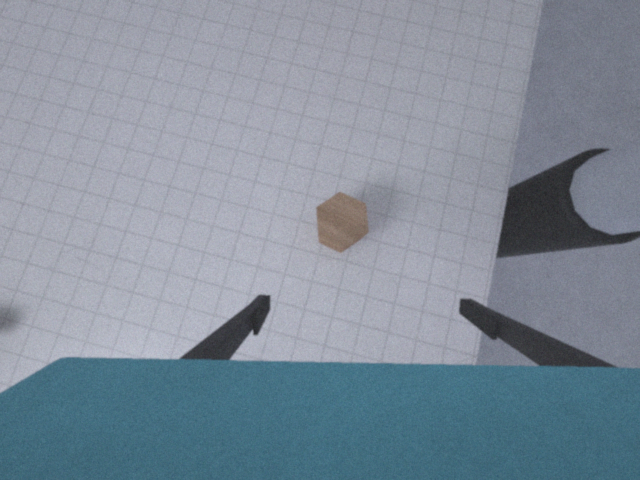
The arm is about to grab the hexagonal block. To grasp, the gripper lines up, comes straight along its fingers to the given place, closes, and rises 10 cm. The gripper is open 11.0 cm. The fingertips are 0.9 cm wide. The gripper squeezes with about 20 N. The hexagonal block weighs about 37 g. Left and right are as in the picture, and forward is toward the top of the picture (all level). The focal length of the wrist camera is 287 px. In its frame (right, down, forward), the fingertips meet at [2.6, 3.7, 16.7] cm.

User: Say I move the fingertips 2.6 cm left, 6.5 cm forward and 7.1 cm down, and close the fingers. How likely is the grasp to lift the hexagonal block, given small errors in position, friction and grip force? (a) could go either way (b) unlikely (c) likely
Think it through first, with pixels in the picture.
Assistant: Open fingertips: [255, 218] and [383, 220]
Their height above the table: 2.8 cm
Way in: clear.
The fingers overlap it by 1.8 cm from their tips.
Width at the pads: 3.9 cm
Once gripped, the pads press on it head-on.
Weight: about 37 g
Center of mass: [340, 224]
The pads can hold that.
Answer: c

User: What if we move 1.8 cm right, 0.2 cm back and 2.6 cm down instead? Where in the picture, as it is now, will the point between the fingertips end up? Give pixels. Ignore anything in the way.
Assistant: [385, 303]

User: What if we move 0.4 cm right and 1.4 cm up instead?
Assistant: [375, 306]

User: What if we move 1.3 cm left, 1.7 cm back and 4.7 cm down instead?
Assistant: [338, 321]

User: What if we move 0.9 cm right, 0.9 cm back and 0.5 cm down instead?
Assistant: [378, 318]
